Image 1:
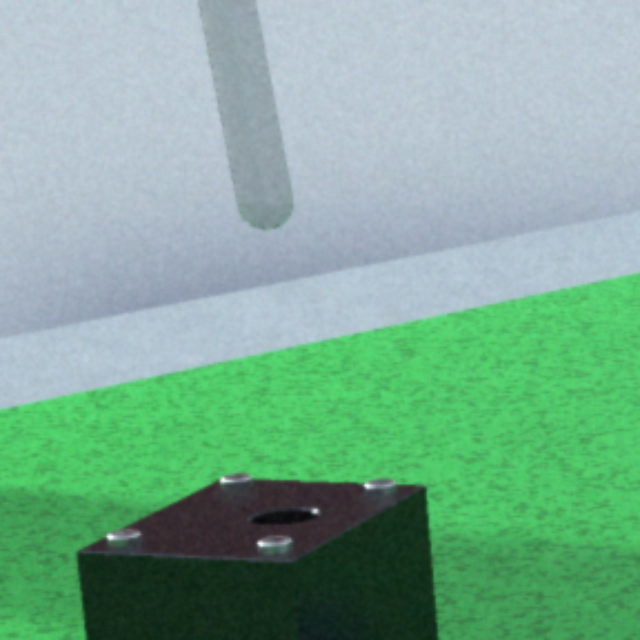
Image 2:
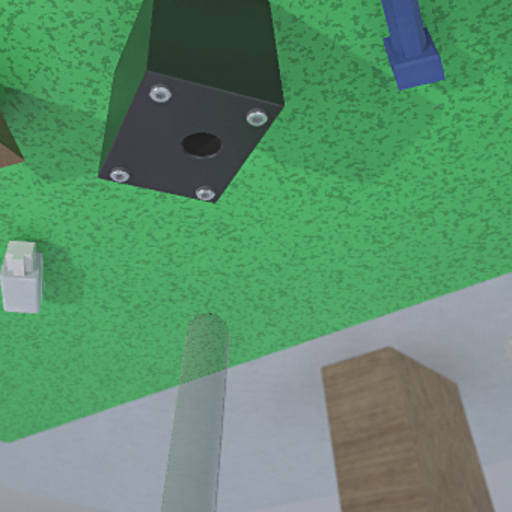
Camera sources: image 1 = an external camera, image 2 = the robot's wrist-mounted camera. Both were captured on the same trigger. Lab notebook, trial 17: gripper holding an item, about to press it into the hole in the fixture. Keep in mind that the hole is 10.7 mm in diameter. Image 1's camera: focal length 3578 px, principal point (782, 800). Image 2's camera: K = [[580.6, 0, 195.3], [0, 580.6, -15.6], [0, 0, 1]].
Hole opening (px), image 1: (284, 515)
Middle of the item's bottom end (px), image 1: (270, 229)
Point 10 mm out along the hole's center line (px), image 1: (278, 454)
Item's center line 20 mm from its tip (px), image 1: (245, 99)
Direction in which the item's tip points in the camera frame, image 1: [0.17, 0.98, 0.14]
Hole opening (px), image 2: (201, 146)
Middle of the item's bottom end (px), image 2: (210, 317)
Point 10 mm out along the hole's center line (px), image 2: (201, 178)
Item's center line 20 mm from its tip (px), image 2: (198, 424)
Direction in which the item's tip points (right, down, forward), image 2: [0.13, -0.45, 0.88]
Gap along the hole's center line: 45 mm
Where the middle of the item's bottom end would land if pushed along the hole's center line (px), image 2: (208, 139)
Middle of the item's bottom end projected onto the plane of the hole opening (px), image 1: (297, 510)

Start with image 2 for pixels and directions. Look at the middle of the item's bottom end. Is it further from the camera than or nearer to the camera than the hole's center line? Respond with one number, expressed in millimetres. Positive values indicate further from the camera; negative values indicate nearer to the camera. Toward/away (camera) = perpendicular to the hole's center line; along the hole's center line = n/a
-3

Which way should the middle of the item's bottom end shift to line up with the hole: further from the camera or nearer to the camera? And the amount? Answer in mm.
3 mm further

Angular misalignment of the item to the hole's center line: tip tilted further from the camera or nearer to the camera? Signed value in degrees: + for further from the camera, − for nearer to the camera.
+11

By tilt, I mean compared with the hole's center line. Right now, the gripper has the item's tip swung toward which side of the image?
Right
